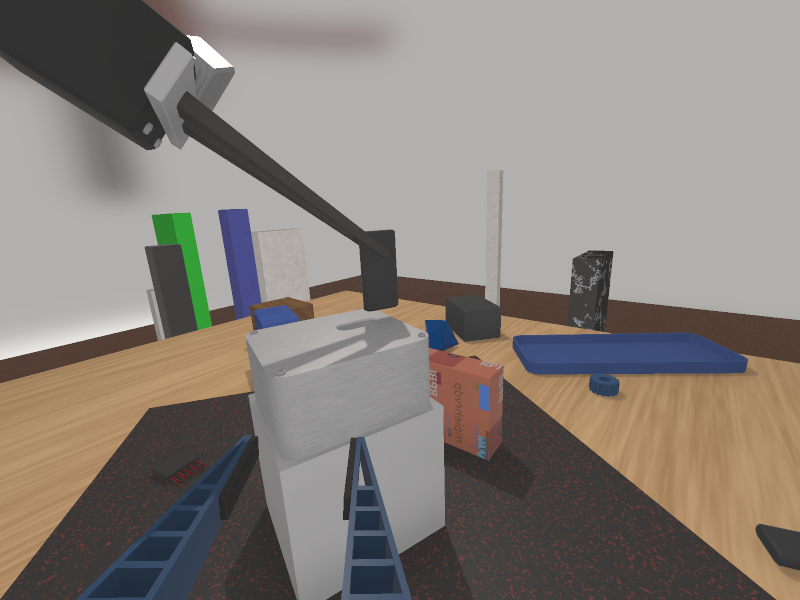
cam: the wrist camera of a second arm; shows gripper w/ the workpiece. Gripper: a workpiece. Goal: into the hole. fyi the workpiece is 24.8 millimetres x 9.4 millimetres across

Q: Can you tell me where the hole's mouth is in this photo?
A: (358,323)
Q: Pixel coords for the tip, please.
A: (381,308)
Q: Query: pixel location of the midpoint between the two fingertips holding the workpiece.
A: (383,254)
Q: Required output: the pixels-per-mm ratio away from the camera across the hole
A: 0.5
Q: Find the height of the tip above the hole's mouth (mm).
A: 7.0 mm
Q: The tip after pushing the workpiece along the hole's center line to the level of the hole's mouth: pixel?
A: (382,317)
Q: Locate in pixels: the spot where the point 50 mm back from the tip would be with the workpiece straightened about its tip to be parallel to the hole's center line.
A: (376,232)
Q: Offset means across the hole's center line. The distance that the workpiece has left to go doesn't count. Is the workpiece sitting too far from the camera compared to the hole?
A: Yes
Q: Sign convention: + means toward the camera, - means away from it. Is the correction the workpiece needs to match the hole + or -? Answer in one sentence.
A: The correction is +.
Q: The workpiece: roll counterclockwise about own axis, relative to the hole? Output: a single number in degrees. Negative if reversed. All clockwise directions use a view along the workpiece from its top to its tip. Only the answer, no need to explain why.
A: -4
